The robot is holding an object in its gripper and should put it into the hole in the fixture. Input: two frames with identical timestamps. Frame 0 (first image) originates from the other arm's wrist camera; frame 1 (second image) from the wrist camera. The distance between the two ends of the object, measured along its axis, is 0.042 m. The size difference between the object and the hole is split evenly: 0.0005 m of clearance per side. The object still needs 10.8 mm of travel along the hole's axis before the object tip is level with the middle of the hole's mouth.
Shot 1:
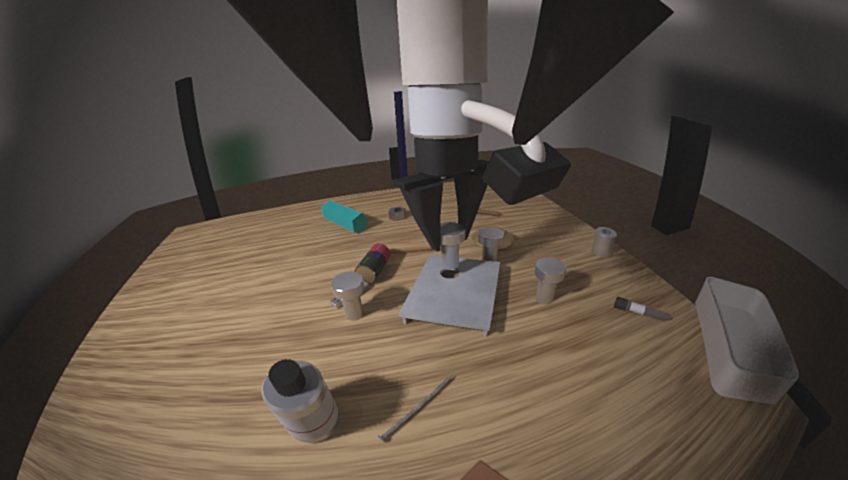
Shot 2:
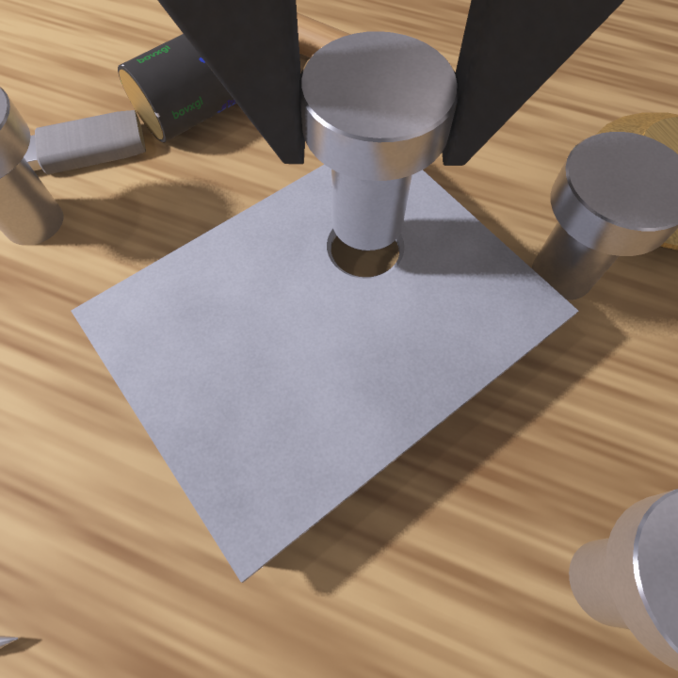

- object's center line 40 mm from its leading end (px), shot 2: (378, 89)
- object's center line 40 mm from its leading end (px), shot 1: (449, 230)
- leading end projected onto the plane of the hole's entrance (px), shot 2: (365, 245)
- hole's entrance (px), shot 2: (365, 245)
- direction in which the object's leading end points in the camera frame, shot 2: [0.00, 0.43, 0.90]
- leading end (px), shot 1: (450, 264)
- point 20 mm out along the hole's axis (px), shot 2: (369, 197)
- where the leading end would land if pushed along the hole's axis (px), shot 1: (450, 272)
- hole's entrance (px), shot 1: (450, 272)
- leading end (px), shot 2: (367, 221)
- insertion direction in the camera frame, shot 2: [0.00, 0.43, 0.90]
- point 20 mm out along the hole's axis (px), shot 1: (450, 256)
